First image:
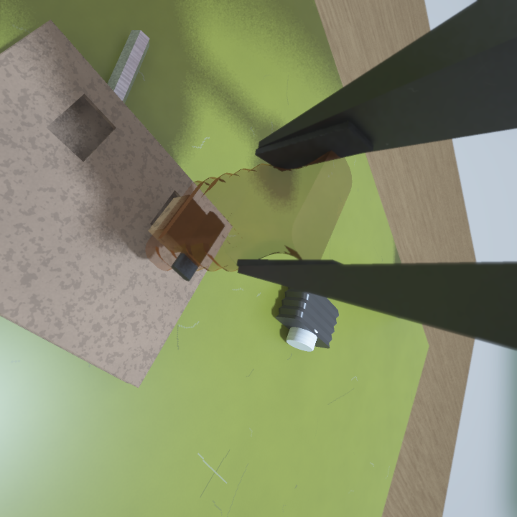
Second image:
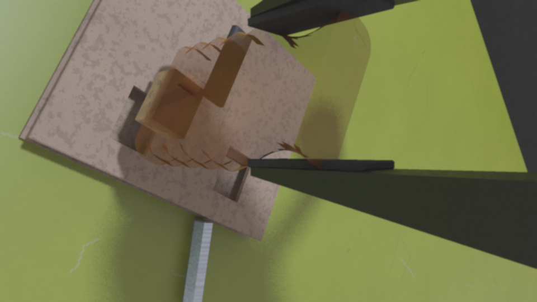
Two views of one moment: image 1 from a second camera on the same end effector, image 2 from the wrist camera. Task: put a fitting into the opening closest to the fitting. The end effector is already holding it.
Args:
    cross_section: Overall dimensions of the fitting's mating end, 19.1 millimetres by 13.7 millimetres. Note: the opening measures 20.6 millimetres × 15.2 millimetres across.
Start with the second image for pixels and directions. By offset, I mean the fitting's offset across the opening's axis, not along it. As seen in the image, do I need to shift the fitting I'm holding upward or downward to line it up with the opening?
downward
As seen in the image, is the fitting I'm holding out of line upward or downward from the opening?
upward
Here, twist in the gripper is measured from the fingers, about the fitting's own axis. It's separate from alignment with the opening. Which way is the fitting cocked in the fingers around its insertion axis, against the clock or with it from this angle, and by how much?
With the clock, 27°
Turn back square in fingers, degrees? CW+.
-27°
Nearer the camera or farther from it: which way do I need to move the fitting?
Nearer the camera.
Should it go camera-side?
Yes.
